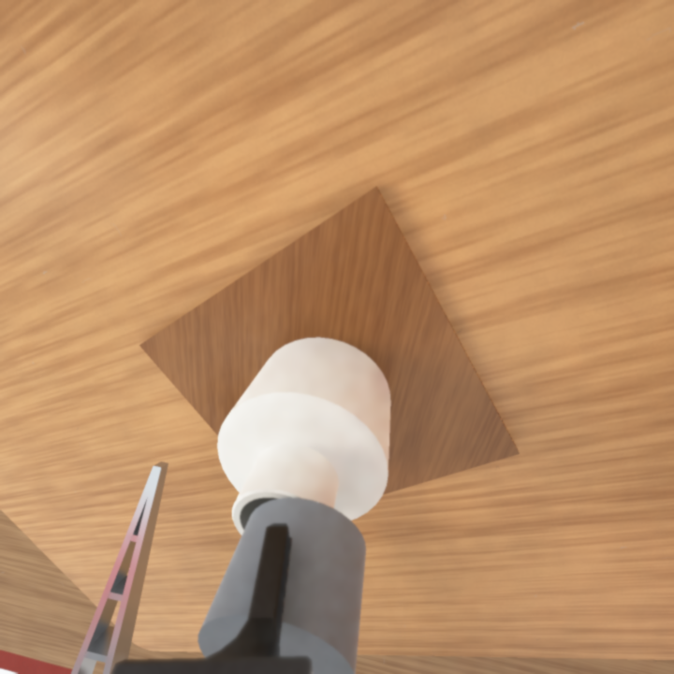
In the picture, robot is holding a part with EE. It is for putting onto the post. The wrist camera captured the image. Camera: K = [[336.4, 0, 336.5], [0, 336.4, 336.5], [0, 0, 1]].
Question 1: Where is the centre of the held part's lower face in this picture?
[305, 540]
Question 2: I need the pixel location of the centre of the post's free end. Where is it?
[278, 527]
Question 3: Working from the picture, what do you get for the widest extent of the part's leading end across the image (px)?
121 px
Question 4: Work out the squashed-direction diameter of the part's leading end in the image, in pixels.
76 px
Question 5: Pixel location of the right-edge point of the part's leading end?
[363, 559]
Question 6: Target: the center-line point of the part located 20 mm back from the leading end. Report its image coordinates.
[282, 629]
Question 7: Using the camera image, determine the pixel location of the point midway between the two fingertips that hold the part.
[288, 584]
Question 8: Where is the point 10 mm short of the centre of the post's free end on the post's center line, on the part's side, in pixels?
[265, 564]
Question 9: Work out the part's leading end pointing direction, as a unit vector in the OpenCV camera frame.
[0.16, -0.42, 0.89]
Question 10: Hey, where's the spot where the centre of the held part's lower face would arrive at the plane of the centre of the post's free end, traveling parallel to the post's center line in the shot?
[306, 538]
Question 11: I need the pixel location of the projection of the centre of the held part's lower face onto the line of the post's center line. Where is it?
[278, 528]
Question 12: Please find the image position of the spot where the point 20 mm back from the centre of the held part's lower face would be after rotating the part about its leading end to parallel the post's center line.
[282, 629]
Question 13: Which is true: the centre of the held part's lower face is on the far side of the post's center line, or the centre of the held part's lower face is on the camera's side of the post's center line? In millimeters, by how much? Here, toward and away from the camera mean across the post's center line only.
far side, 1.1 mm
